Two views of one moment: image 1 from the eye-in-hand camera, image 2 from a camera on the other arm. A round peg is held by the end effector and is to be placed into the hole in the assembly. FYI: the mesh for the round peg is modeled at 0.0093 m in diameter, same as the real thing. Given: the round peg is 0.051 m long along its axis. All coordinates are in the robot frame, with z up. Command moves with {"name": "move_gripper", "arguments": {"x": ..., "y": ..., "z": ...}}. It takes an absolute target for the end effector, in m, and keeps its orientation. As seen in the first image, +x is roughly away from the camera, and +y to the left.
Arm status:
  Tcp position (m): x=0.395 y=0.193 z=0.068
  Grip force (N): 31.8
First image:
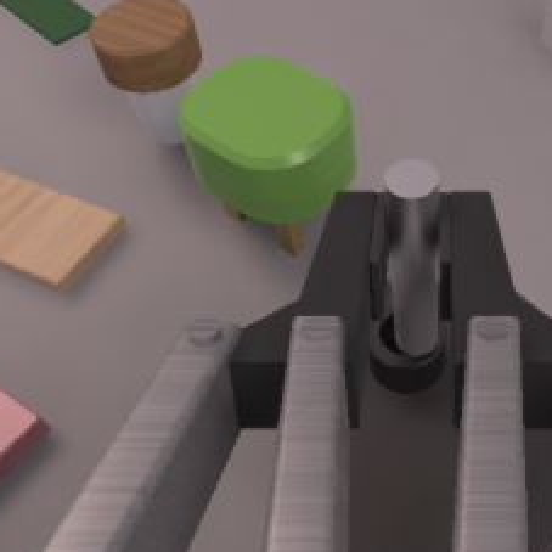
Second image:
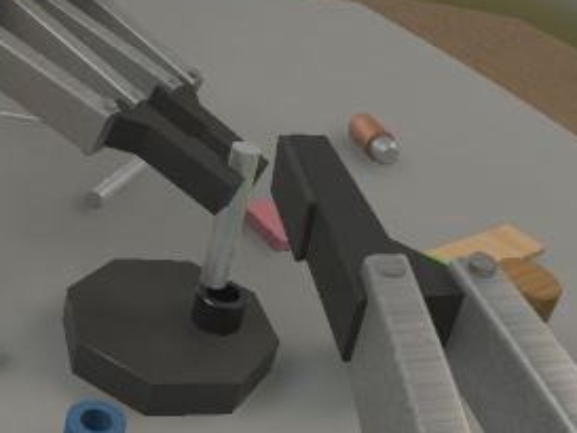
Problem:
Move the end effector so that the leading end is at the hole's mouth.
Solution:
{"name": "move_gripper", "arguments": {"x": 0.399, "y": 0.196, "z": 0.064}}
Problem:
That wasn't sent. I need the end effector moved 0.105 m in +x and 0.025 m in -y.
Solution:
{"name": "move_gripper", "arguments": {"x": 0.500, "y": 0.168, "z": 0.068}}
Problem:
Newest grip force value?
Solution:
31.8 N
